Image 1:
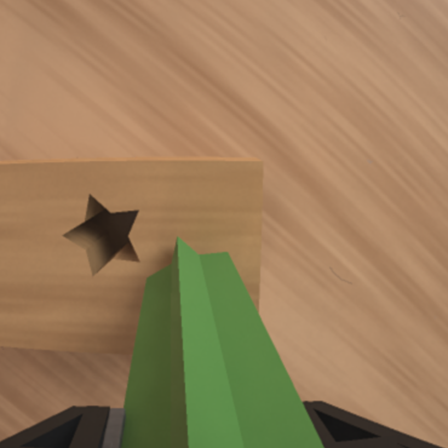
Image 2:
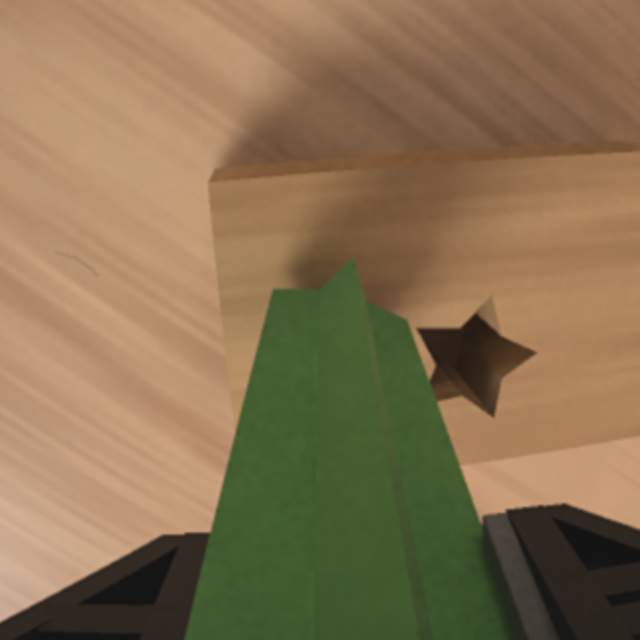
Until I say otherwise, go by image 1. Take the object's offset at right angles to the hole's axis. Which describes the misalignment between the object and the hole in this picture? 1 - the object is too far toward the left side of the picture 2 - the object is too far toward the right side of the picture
2

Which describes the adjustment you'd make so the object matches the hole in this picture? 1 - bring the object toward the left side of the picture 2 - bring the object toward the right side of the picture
1

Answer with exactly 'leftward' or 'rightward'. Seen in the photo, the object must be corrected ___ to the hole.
leftward

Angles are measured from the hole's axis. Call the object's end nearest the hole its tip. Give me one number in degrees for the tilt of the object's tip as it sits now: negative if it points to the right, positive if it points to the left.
+5.7°

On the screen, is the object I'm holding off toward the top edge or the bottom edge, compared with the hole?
bottom
